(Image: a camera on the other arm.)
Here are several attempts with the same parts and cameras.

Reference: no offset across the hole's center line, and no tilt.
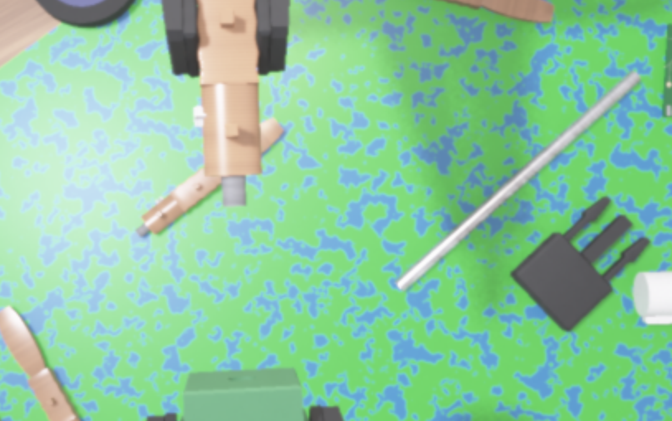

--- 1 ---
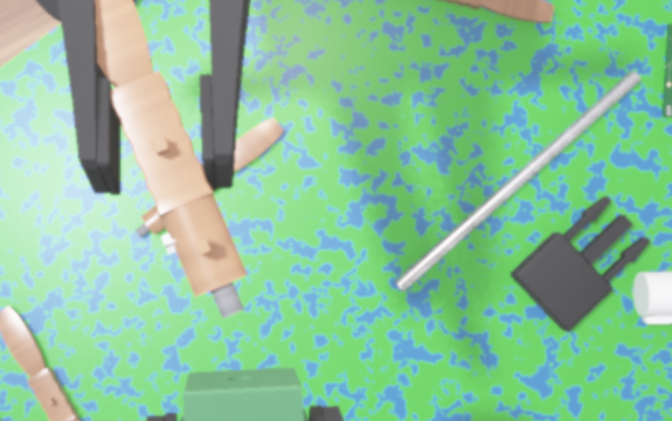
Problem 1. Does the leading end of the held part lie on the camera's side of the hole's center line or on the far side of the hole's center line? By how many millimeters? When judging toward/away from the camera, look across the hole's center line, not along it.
far side, 1 mm

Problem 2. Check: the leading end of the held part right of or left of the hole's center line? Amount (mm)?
left, 1 mm

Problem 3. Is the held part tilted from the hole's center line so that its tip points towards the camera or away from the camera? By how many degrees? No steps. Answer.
towards, 4.0°

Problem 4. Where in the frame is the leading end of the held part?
(233, 314)

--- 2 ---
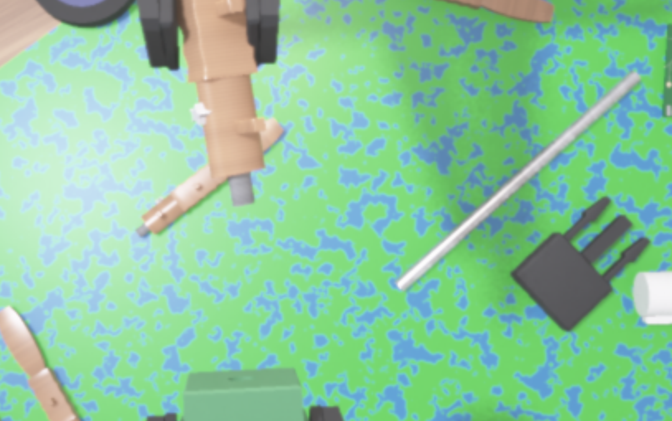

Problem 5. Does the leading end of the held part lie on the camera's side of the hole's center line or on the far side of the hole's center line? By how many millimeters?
camera's side, 8 mm

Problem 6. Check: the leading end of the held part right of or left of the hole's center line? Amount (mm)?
right, 1 mm

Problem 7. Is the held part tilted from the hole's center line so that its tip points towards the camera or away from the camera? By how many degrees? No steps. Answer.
away, 4.6°

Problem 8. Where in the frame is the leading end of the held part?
(244, 205)

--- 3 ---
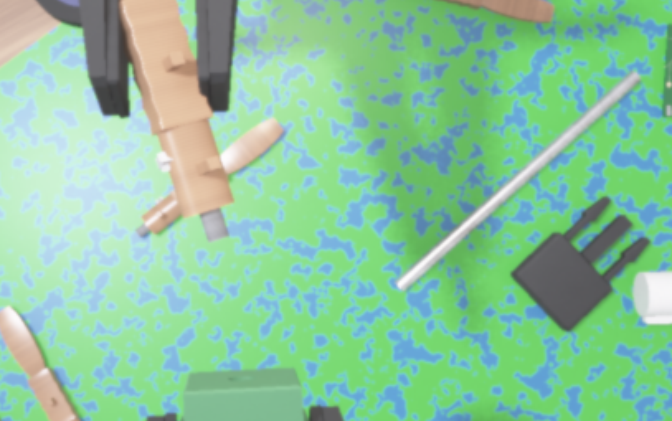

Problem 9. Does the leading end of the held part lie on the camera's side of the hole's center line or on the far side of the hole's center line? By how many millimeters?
far side, 3 mm

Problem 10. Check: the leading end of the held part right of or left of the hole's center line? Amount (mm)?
left, 3 mm

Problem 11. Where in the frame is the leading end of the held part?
(219, 239)

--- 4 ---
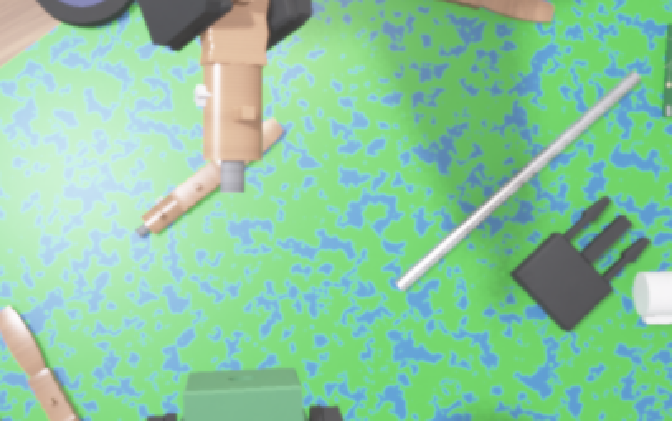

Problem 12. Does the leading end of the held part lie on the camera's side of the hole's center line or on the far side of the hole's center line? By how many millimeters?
camera's side, 7 mm

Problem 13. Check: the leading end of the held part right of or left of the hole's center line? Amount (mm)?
0 mm

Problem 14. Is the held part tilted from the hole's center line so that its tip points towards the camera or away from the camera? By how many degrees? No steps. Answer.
away, 1.0°

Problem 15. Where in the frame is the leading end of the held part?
(232, 193)

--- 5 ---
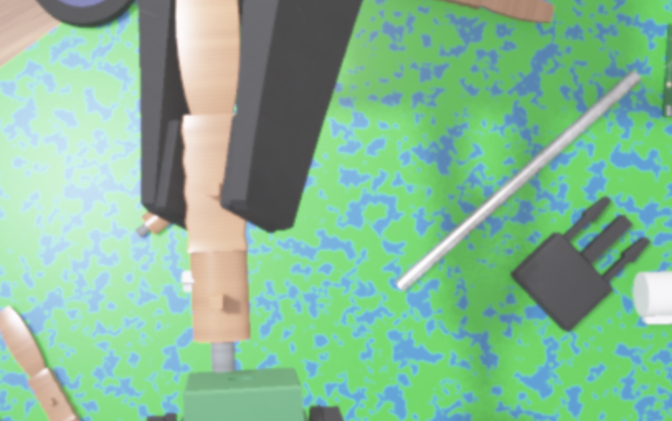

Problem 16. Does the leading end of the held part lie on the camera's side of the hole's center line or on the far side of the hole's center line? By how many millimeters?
0 mm

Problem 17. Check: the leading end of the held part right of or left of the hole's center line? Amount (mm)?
left, 3 mm

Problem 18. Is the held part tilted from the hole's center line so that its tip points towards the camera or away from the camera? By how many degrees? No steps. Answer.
0.0°

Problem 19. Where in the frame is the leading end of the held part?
(223, 370)

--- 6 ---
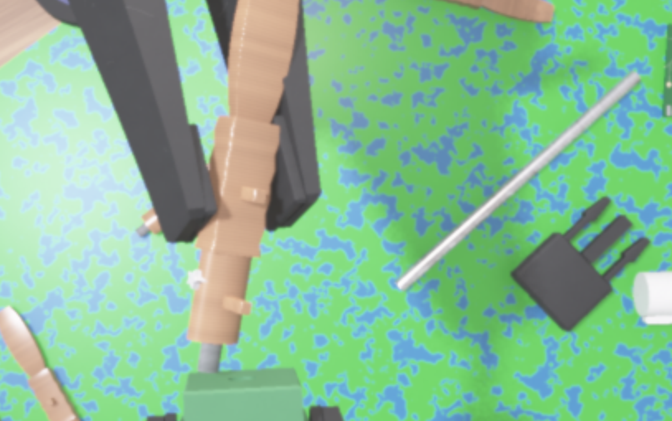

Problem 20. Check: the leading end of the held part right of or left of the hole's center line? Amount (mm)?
left, 5 mm

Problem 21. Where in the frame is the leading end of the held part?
(207, 371)

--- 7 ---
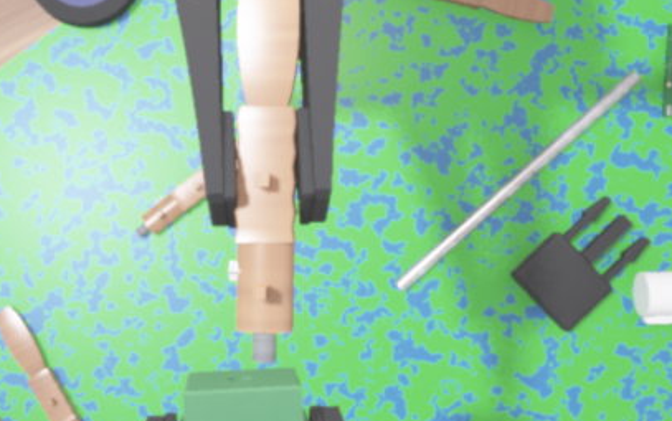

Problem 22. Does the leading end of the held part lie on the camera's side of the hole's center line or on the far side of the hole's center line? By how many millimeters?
0 mm

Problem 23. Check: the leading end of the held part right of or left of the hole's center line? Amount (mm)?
right, 4 mm

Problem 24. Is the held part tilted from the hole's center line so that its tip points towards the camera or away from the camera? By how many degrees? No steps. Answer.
towards, 0.4°

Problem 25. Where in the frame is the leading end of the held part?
(264, 361)
